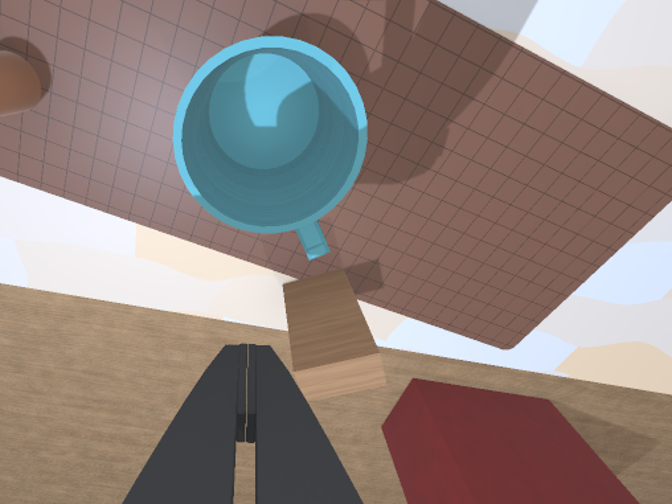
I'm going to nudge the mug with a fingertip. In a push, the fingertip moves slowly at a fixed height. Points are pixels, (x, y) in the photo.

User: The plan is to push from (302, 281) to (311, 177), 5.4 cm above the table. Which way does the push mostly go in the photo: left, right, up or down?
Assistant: up

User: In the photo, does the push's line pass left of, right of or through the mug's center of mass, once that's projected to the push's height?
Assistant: Right of it

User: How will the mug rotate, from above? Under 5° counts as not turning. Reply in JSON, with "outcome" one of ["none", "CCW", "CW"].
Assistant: {"outcome": "CCW"}
